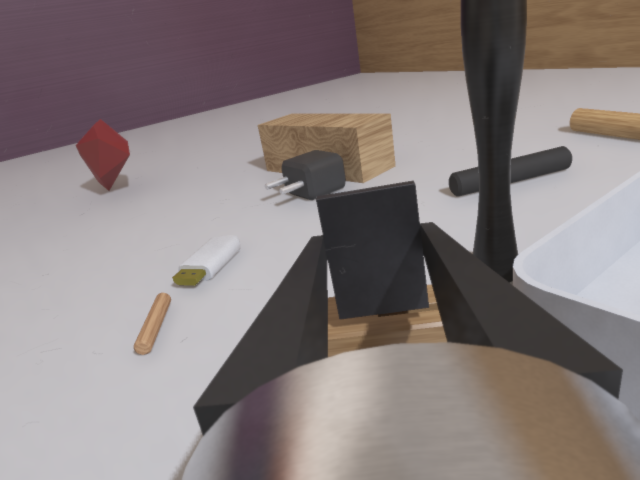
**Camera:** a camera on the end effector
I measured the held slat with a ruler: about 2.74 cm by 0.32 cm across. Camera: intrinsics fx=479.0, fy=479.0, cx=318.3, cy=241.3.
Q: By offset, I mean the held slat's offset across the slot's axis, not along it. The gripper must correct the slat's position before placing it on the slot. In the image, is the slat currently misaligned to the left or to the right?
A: To the left
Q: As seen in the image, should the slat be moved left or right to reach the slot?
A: Right
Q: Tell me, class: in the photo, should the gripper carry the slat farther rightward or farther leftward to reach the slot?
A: It should carry it farther rightward.
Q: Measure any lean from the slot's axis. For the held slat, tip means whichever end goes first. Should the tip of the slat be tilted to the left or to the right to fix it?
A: The tip should be tilted to the left.
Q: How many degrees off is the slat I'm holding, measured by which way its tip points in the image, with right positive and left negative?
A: 2°
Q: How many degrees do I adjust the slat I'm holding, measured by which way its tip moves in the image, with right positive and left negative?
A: -2°
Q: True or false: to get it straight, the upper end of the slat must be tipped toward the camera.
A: True
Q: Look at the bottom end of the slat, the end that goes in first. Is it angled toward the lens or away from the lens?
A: toward
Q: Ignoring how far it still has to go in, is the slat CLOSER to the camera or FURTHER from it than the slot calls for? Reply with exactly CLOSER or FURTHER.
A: CLOSER
